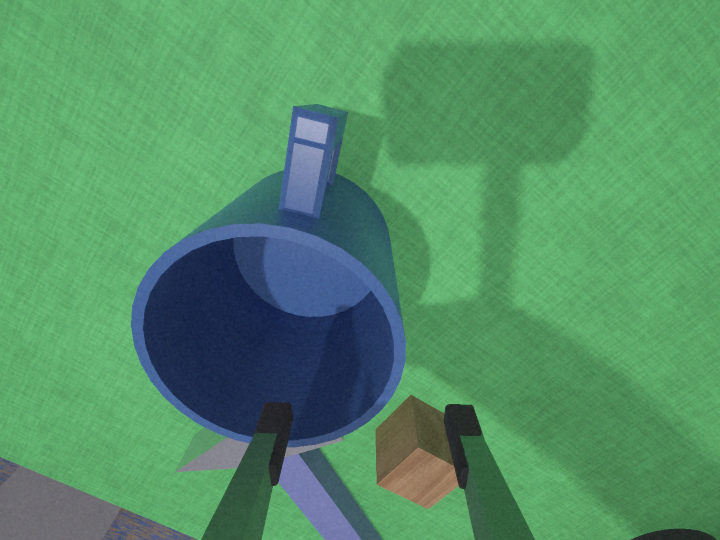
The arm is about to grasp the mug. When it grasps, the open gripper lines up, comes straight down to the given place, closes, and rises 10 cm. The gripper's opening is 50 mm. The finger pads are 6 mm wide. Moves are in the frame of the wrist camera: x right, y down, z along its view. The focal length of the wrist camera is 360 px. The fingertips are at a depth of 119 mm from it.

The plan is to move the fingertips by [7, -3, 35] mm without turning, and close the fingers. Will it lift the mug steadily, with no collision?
No
